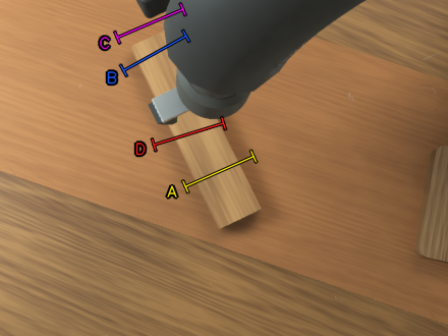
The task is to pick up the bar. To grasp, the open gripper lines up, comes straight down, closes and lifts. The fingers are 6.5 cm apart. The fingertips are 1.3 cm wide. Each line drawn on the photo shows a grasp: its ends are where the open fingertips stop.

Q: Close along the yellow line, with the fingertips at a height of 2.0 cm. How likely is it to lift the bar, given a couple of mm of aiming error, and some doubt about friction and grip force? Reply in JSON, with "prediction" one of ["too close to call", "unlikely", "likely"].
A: {"prediction": "unlikely"}
